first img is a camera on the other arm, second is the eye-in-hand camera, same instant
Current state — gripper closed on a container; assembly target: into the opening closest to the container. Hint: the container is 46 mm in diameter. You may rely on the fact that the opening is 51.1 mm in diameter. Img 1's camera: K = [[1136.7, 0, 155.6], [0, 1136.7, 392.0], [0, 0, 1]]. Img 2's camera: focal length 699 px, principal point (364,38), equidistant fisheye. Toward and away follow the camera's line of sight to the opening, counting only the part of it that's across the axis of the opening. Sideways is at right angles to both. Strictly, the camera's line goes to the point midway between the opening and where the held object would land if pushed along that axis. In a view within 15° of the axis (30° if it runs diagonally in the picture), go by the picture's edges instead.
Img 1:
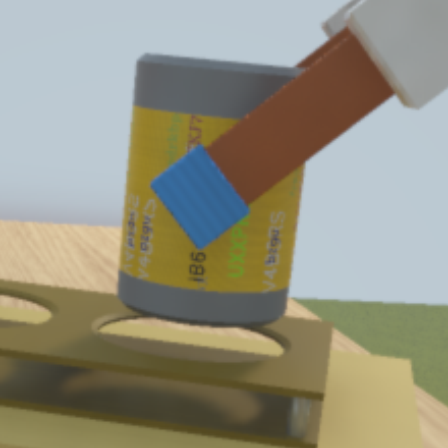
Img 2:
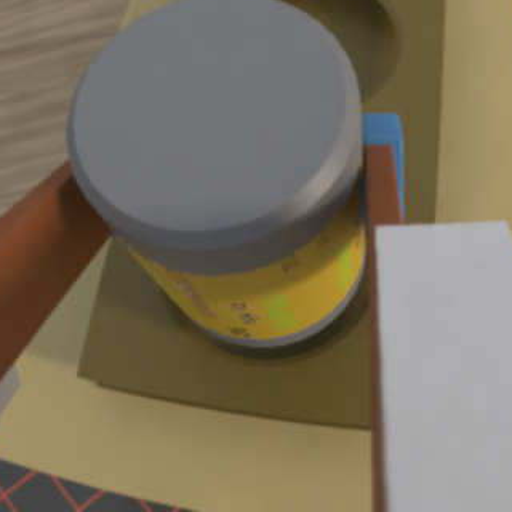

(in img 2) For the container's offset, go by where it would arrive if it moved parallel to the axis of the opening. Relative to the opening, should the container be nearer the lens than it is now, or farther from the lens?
Farther
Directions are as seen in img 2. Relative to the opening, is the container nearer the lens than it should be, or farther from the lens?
Nearer
